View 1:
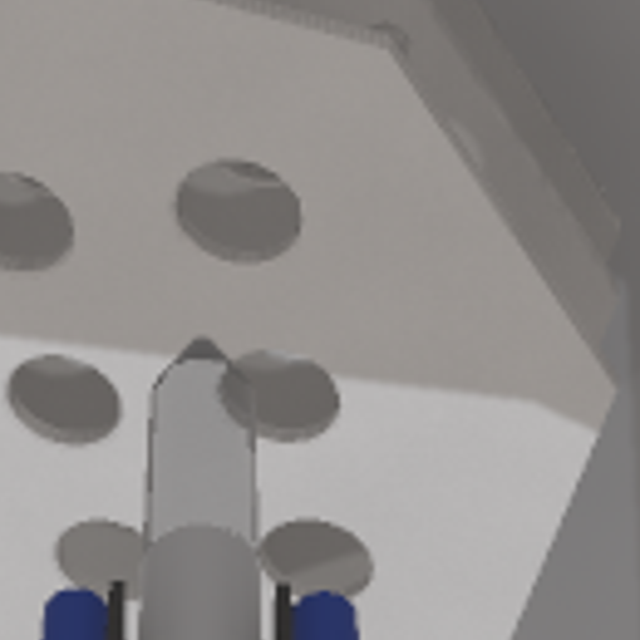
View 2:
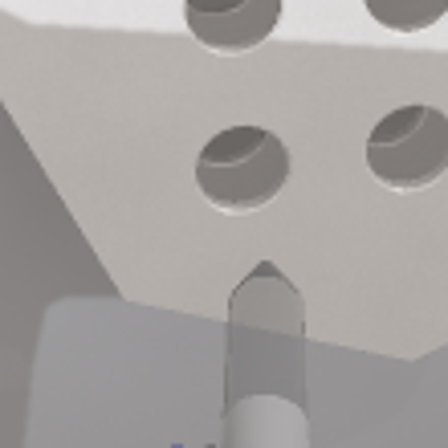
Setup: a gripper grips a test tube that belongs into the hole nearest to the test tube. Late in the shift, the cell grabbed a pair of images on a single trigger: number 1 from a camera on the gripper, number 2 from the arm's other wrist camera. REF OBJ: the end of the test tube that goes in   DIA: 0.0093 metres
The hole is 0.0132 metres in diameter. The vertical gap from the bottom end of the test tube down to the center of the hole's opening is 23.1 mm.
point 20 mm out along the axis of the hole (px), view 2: (268, 241)
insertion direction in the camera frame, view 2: [-0.17, -0.37, 0.91]
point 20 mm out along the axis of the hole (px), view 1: (202, 341)
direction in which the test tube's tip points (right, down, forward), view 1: [0.02, -0.44, 0.90]
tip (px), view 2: (266, 267)

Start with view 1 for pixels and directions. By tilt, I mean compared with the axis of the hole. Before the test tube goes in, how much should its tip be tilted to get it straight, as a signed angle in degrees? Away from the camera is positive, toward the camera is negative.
-7°

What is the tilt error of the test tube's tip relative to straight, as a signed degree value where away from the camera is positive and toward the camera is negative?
+7°
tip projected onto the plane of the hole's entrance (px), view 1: (244, 199)

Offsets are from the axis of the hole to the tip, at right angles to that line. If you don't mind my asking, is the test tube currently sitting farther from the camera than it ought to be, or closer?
closer

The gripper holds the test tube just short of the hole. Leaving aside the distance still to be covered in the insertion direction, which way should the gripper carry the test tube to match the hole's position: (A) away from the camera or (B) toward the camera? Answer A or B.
A
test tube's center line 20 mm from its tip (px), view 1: (201, 487)
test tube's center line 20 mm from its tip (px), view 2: (265, 368)
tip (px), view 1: (202, 346)
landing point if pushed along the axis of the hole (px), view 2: (236, 183)
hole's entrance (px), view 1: (237, 215)
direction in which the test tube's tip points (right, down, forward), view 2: [0.02, -0.44, 0.90]

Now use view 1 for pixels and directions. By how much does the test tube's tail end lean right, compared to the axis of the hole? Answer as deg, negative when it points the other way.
9

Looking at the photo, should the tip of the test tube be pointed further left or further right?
It should be pointed further right.
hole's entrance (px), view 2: (242, 170)

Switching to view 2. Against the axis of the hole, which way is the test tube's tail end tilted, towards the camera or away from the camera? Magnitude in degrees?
0°

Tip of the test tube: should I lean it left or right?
Left.

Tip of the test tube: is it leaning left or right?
Right.
